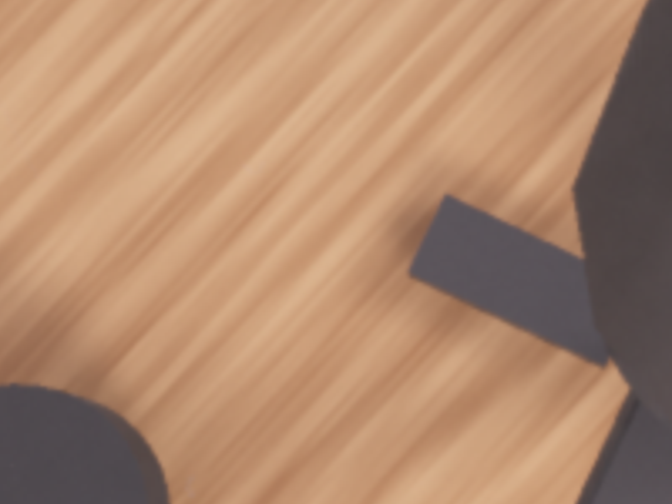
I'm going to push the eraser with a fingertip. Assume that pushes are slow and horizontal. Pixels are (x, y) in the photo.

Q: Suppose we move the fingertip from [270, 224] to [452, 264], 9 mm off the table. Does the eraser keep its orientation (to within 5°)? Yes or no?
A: Yes
